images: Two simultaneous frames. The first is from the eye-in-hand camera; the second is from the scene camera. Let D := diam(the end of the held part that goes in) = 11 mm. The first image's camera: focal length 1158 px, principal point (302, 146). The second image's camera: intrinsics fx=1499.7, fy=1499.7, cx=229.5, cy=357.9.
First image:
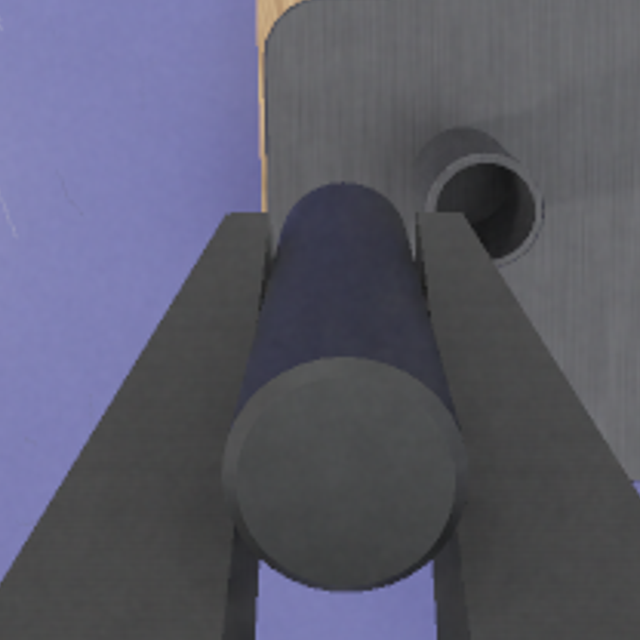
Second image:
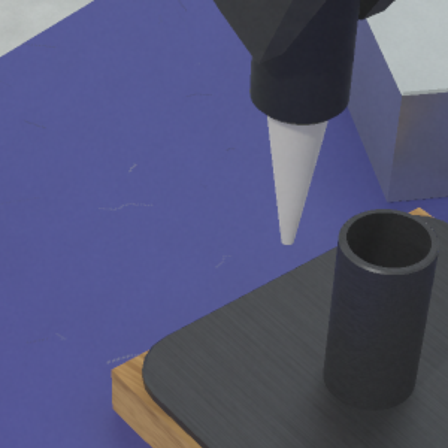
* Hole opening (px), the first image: (485, 211)
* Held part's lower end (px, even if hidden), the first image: (343, 201)
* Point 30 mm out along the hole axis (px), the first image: (513, 253)
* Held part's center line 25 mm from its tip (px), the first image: (343, 235)
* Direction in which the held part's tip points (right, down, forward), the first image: [0.03, -0.13, 0.99]
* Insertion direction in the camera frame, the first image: [0.03, -0.13, 0.99]
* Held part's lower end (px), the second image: (287, 241)
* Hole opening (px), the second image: (389, 239)
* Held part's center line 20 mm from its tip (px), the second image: (295, 149)
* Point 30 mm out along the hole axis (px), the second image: (408, 106)
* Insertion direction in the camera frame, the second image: [-0.04, 0.71, 0.71]
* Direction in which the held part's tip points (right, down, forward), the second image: [-0.04, 0.71, 0.71]
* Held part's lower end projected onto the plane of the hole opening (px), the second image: (284, 278)
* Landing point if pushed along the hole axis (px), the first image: (343, 192)
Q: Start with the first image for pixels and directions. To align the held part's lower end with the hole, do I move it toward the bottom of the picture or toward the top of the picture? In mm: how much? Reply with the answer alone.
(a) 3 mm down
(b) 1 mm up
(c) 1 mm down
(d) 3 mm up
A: a
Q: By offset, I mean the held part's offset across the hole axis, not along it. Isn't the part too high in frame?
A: Yes
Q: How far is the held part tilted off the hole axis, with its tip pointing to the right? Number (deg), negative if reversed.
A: 0.0
